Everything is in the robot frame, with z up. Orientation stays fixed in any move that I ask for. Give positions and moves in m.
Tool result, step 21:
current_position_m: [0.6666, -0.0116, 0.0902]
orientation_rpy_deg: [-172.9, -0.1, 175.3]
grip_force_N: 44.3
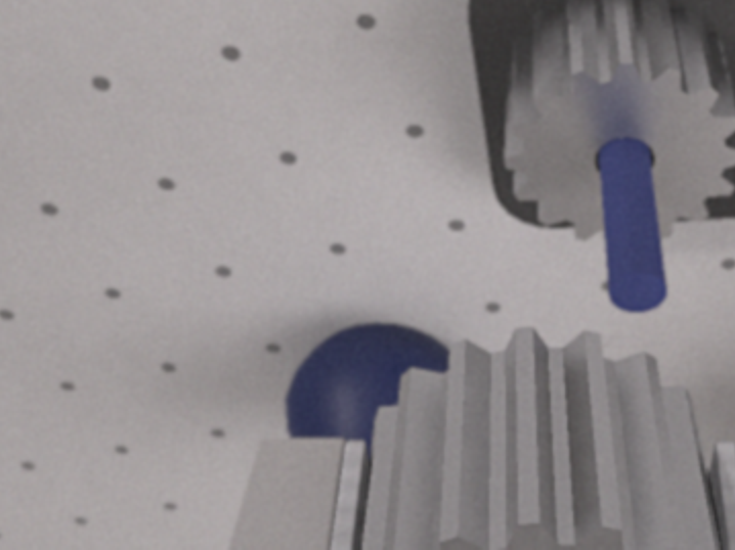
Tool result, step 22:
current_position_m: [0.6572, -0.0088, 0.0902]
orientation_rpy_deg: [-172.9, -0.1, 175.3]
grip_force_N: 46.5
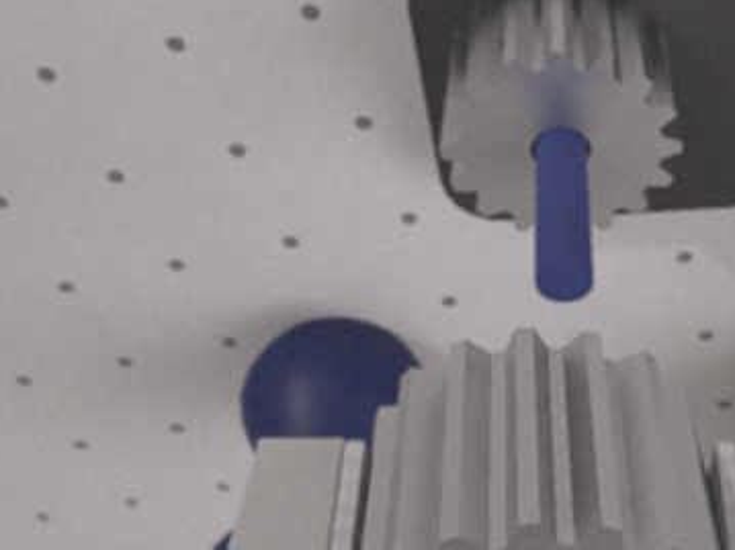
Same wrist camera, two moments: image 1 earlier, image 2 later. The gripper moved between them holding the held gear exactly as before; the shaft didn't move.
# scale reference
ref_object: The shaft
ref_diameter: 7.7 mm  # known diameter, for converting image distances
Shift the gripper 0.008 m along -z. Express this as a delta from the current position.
[0.0000, 0.0000, -0.0080]
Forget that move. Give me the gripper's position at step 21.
[0.6666, -0.0116, 0.0902]
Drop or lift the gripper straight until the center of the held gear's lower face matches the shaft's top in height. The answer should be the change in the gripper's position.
[0.0000, 0.0000, -0.0238]
